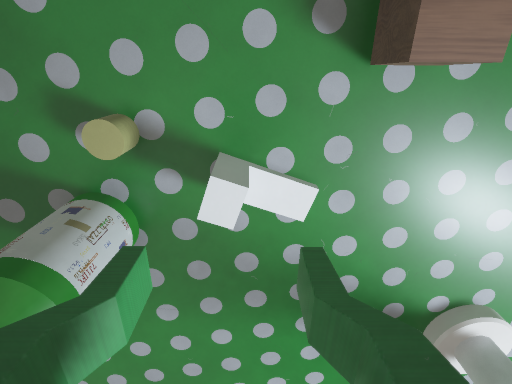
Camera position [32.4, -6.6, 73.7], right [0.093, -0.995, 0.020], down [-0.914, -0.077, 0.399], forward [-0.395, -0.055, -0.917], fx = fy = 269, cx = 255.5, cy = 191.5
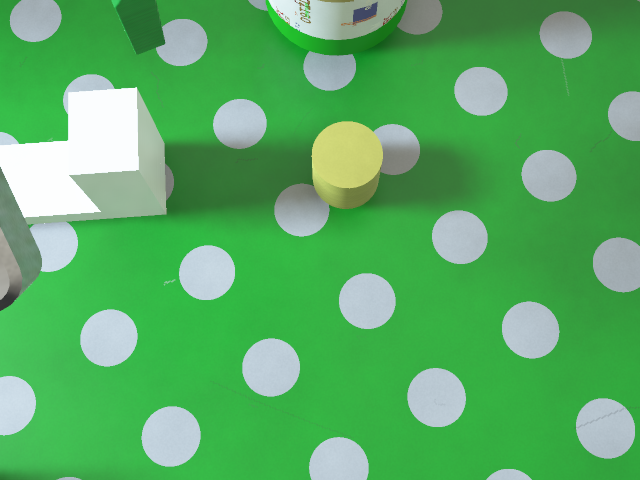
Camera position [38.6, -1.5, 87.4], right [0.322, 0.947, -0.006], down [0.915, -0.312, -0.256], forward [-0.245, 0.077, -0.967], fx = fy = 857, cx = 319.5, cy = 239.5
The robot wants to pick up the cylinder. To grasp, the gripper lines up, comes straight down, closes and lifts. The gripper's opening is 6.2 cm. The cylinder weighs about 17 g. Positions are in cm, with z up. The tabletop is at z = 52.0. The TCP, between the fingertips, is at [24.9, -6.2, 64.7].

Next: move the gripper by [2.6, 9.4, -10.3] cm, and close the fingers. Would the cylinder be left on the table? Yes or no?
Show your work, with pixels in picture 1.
Open fingertips: [62, 135] and [150, 136]
Their height above the table: 2.4 cm
Way in: clear.
The fingers overlap it by 0.4 cm from their tips.
Width at the pads: 2.8 cm
Once gripped, the pads press on it head-on.
Weight: about 17 g
Center of mass: [112, 136], 0.2 cm horizontally from the middle of where it's gripped
The pads can hold that.
Answer: No
